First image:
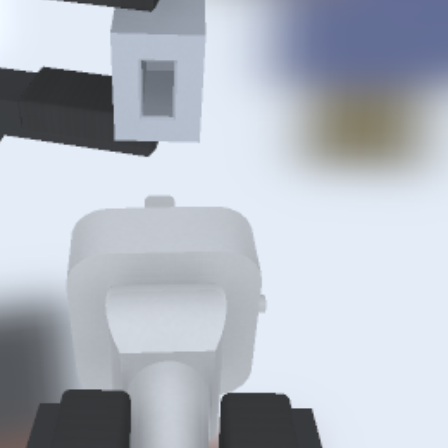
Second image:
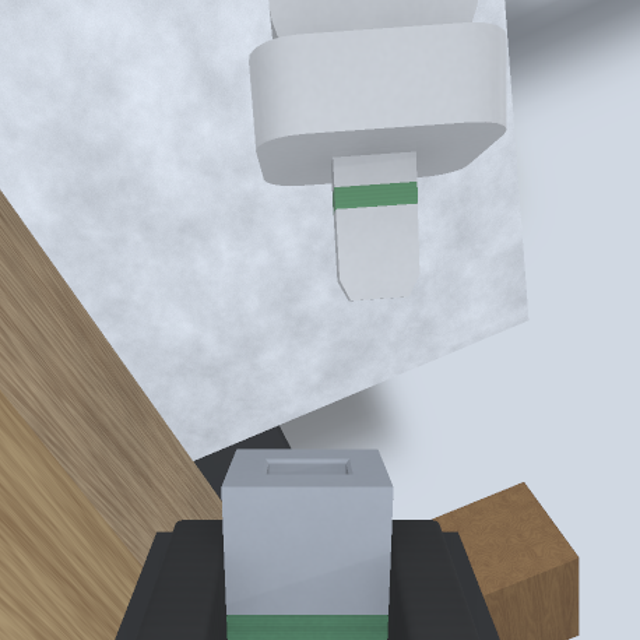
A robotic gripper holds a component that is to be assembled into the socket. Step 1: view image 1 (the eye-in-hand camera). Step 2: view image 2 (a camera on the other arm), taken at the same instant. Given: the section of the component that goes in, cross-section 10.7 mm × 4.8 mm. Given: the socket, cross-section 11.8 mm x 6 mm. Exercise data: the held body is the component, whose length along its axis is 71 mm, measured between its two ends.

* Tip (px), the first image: [159, 214]
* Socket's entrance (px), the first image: [157, 91]
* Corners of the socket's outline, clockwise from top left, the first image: [141, 62], [174, 63], [172, 118], [142, 117]
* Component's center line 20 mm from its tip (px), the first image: [162, 293]
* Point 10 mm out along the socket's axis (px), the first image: [155, 120]
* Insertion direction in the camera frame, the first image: [0.02, -0.70, 0.71]
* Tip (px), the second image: [378, 298]
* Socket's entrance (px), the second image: [307, 466]
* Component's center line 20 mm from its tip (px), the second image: [371, 143]
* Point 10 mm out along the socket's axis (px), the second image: [307, 399]
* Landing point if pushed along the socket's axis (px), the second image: [373, 463]
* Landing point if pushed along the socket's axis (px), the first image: [163, 134]

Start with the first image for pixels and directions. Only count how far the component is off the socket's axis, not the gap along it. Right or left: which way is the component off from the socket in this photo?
It's off to the right.

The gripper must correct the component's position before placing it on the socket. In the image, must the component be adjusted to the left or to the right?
To the left

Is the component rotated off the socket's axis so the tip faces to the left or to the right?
Left

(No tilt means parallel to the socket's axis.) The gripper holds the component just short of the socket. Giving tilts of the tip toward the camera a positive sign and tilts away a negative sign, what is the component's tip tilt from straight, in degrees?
-4.1°

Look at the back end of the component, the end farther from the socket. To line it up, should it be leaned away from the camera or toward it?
Away

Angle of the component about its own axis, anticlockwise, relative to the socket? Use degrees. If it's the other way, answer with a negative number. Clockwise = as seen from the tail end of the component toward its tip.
0.8

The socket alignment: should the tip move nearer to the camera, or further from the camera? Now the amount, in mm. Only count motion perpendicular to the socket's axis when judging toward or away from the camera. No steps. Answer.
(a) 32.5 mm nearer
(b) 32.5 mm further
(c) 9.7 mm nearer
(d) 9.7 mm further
c

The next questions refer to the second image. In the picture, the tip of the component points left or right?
right
